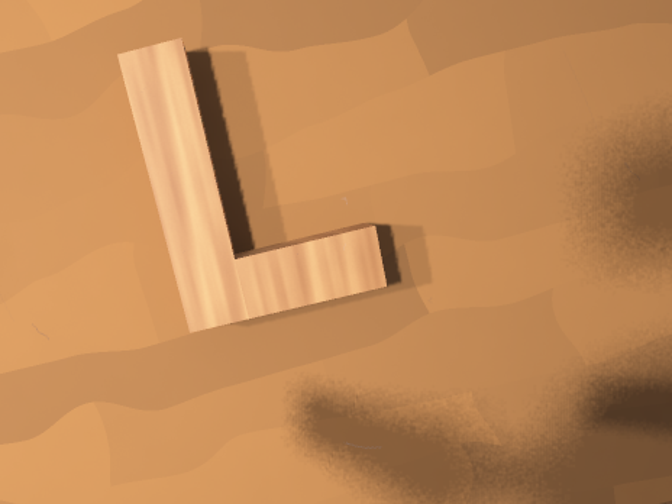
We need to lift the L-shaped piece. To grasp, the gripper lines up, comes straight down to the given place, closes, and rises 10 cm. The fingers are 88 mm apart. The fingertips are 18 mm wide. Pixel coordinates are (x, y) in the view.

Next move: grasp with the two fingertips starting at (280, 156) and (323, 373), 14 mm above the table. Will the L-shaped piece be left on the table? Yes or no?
No
